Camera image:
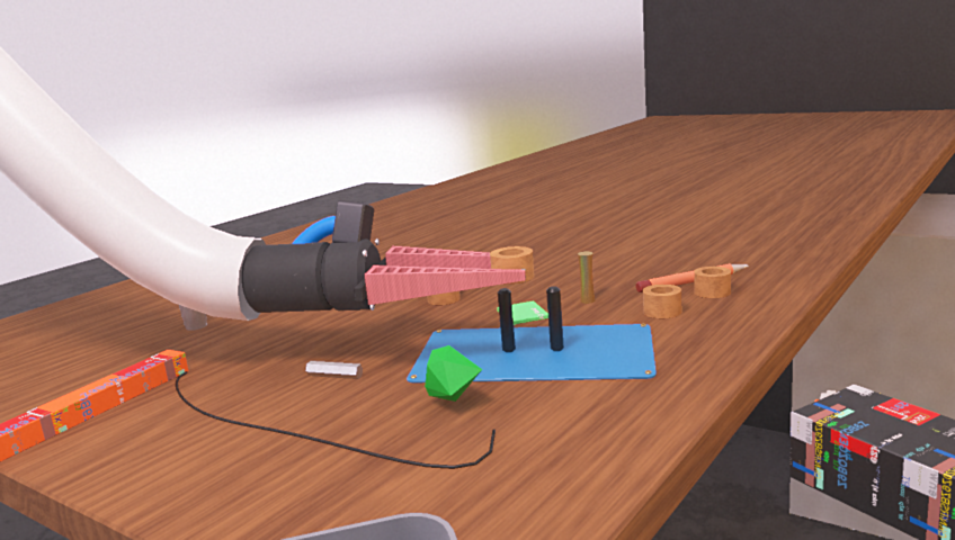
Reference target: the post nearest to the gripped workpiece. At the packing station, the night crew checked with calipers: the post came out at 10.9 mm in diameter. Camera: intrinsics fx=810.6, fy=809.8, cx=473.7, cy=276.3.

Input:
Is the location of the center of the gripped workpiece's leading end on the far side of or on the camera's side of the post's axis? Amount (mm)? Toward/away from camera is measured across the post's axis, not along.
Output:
Hard to tell from this view: somewhere between 14.0 mm to the camera's side and 1.0 mm to the camera's side. A closer look or another angle would help.
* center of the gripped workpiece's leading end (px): (513, 278)
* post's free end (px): (503, 289)
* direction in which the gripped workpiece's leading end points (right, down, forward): [0.09, 0.96, 0.28]
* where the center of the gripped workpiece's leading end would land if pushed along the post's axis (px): (514, 291)
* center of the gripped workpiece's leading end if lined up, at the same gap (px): (502, 276)
